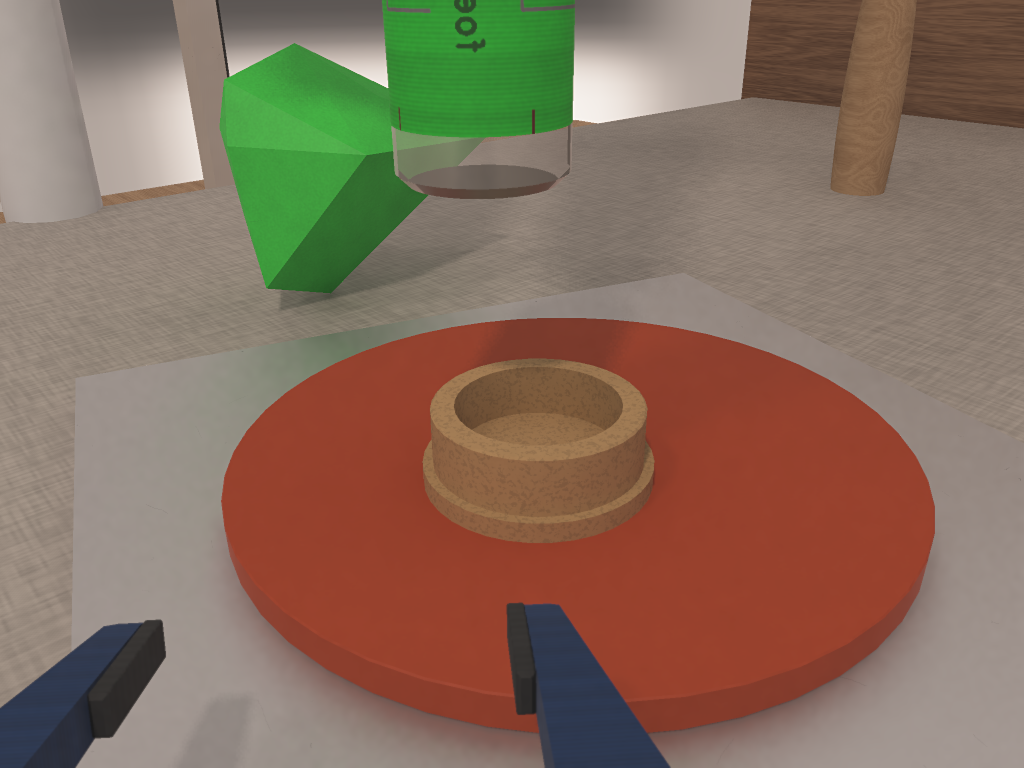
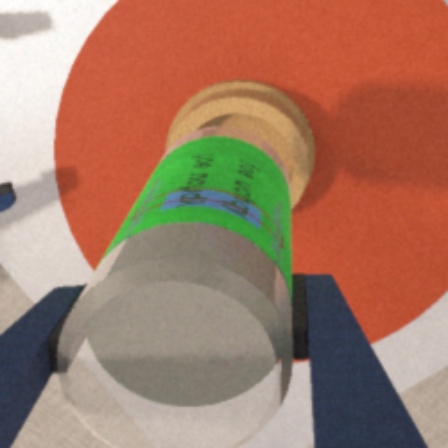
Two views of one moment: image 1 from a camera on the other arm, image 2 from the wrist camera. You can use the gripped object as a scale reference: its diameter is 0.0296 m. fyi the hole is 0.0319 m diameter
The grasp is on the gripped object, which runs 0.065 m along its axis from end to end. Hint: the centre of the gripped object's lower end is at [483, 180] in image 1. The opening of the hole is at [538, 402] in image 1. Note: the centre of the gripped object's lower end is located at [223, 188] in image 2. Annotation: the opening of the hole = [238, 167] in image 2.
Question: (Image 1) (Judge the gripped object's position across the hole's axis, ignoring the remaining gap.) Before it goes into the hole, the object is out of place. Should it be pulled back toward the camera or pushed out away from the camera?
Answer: Pulled back
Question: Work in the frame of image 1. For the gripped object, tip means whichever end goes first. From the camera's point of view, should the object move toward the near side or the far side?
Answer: Toward the near side.
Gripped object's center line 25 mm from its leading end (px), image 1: [479, 19]
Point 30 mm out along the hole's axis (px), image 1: [538, 249]
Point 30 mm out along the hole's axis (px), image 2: [228, 207]
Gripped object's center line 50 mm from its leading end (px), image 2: [190, 310]
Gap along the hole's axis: 41.7 mm
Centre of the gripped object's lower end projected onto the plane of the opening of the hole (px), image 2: [237, 135]
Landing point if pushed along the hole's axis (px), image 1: [489, 400]
